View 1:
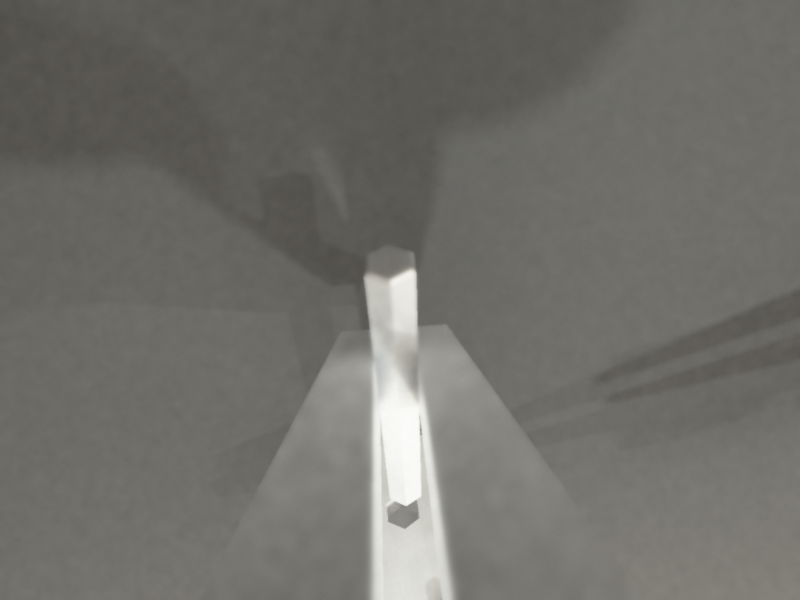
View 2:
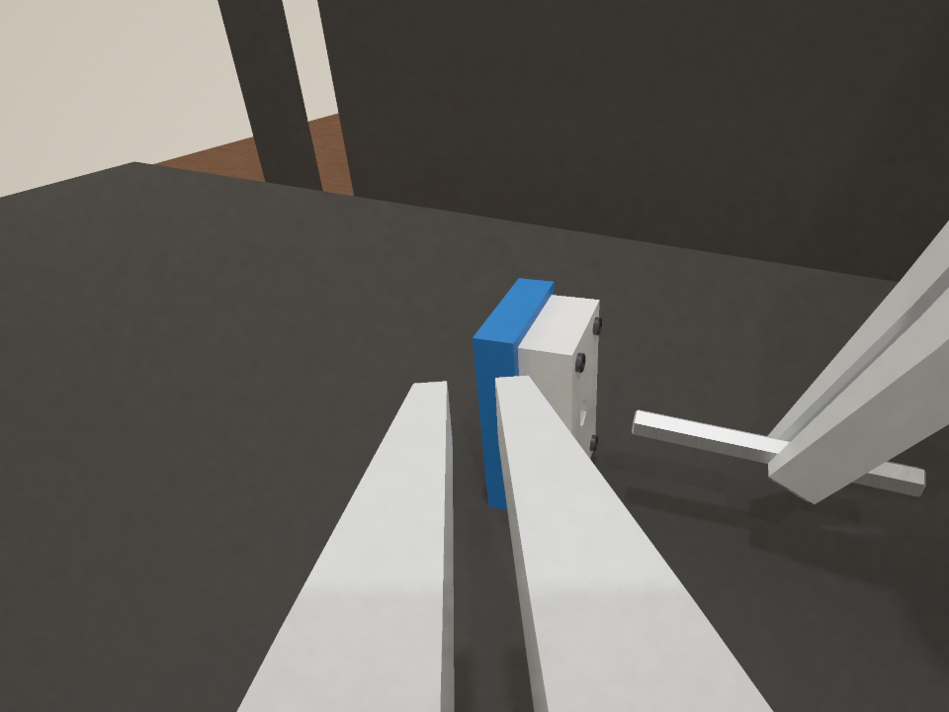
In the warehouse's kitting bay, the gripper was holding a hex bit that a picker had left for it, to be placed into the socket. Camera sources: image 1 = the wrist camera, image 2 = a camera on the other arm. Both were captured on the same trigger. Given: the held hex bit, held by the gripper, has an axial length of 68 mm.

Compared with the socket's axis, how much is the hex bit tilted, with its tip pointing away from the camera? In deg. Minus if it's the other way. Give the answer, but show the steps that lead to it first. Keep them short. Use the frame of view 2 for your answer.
If it were straight, the hex bit would be seen about 84° from end-on
It's seen about 86° from end-on
Its back end leans 86 - 84 = 2° further from the camera, so its tip points nearer to the camera
Answer: -2
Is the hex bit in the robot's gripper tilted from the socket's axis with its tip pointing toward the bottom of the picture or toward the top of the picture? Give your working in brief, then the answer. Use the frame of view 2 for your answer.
Tip at (633, 421)
50 mm back along its center line: (836, 464)
If it were straight, that would be at (839, 457)
The difference has a component of 7.6 px toward the bottom of the picture
At about 4.04 px/mm, that's 7.6 / 4.04 = 1.9 mm
Its back end leans asin(1.9 / 50) = 2° that way, so its tip points toward the top of the picture
Answer: Up
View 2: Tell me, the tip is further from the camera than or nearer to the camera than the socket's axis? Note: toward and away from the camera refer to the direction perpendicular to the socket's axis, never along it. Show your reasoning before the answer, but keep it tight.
View 2: tip at (633, 421), socket at (583, 413)
View 1: tip at (404, 489), socket at (402, 510)
Let g be the gap along the axis, d the offset away from view 2's camera, and s the offset downward in view 2
s ≈ -0.1 mm
In view 2 it looks 14.0 mm out along the axis: 0.98 g + 0.18 d = 14.0
In view 1 it looks 0.7 mm across the axis (right is positive): -0.82 d + 0.57 s = 0.7
Solving: g = 14.5 mm, d = -0.9 mm
Answer: Nearer
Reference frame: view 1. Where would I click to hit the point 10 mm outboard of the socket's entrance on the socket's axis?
(401, 494)
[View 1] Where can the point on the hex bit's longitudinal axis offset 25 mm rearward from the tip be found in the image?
(400, 430)
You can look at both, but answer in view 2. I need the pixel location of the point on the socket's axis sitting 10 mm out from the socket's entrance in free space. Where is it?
(618, 419)
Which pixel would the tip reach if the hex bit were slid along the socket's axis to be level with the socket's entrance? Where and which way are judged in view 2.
(582, 412)
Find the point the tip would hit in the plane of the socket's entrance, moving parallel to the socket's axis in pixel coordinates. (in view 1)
(406, 513)
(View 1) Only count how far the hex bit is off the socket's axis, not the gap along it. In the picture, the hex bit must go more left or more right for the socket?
More left
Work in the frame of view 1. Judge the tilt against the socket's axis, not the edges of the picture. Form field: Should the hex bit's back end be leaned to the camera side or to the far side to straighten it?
The back end should be leaned 3° to the camera side.
